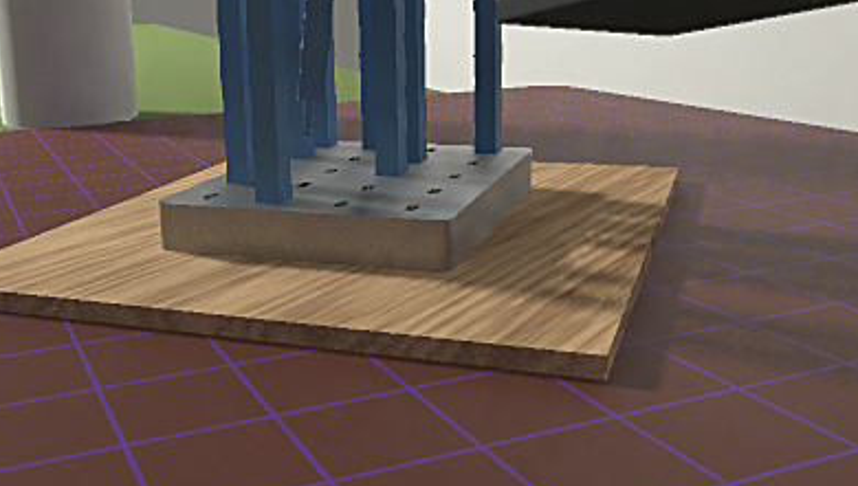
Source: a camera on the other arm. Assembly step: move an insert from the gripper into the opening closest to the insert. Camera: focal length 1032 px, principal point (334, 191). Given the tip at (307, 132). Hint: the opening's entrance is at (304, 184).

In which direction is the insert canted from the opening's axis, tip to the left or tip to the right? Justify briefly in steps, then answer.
Tip at (307, 132)
30 mm back along its center line: (318, 5)
If it were straight, that would be at (302, 1)
The difference has a component of 16.0 px to the right
At about 4.49 px/mm, that's 16.0 / 4.49 = 3.6 mm
Its rear end leans asin(3.6 / 30) = 7° that way, so its tip points to the left
=> Left
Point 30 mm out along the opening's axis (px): (299, 57)
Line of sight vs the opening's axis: 78 degrees
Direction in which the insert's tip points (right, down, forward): [-0.09, 0.91, 0.40]
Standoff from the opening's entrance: 13.0 mm
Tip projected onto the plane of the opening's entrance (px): (309, 187)
